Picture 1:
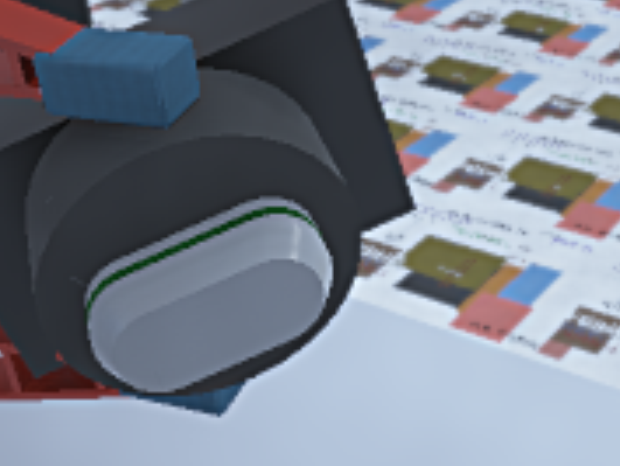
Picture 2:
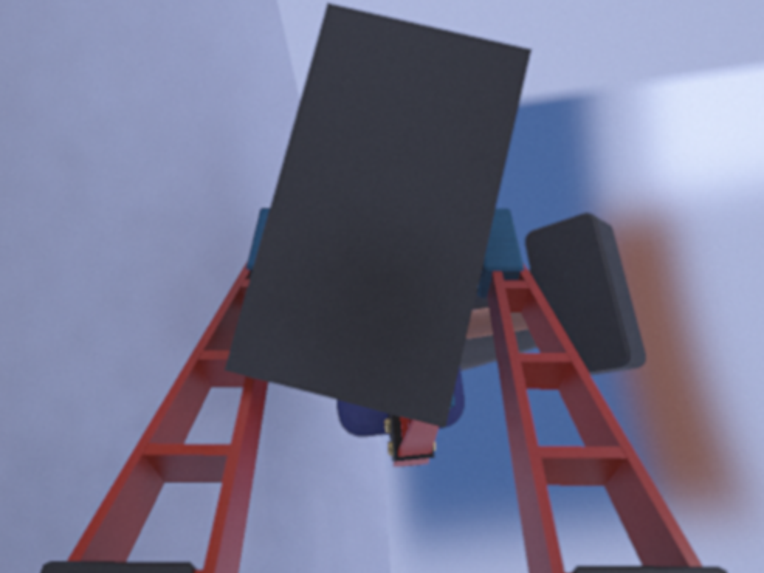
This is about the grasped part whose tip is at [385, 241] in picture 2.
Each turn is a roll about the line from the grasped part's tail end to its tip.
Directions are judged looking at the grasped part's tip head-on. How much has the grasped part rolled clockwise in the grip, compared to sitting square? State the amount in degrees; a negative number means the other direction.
-14
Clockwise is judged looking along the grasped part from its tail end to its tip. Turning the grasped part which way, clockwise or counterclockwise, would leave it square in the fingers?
Counterclockwise
